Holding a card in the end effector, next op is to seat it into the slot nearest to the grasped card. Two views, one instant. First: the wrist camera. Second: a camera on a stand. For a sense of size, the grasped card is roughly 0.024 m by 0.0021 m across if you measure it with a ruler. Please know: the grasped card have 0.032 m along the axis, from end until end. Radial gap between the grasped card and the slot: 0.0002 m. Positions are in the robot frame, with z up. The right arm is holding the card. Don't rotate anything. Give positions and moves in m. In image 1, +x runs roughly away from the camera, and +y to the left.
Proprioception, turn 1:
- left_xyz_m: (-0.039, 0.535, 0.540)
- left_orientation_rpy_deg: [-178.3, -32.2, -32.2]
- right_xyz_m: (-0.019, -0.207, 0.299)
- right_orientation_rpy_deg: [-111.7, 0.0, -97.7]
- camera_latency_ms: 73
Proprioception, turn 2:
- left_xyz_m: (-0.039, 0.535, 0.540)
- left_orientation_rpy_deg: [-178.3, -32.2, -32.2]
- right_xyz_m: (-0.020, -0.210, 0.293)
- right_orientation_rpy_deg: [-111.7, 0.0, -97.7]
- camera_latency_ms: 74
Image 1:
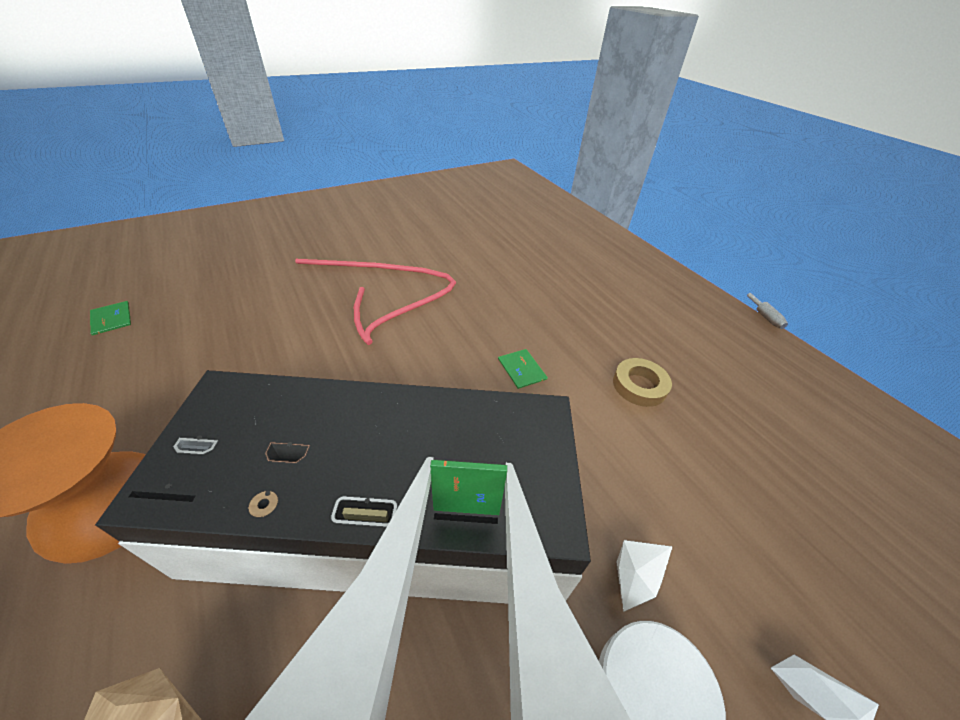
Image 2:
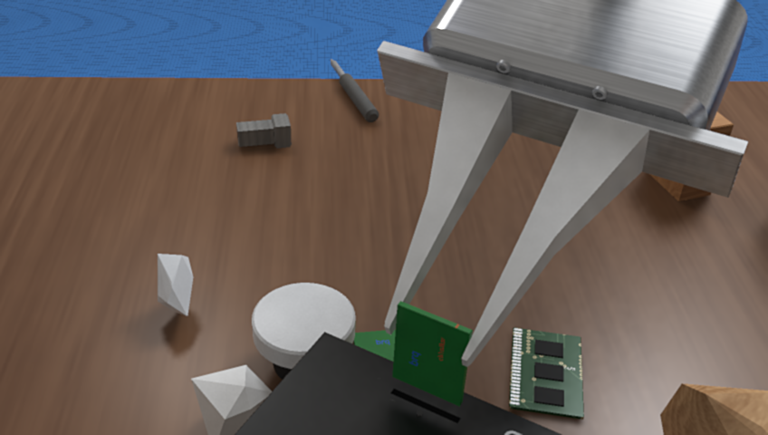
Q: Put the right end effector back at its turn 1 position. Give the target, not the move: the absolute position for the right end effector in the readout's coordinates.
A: (-0.019, -0.207, 0.299)
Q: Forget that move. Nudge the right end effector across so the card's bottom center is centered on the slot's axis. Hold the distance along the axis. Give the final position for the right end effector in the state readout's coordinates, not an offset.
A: (-0.020, -0.210, 0.293)
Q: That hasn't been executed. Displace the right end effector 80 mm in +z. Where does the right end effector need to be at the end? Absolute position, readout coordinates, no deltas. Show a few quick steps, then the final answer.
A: Now at (-0.020, -0.210, 0.293)
Move by (0.000, 0.000, 0.080)
x: -0.020 + 0.000 = -0.020
y: -0.210 + 0.000 = -0.210
z: 0.293 + 0.080 = 0.373
Final answer: (-0.020, -0.210, 0.373)
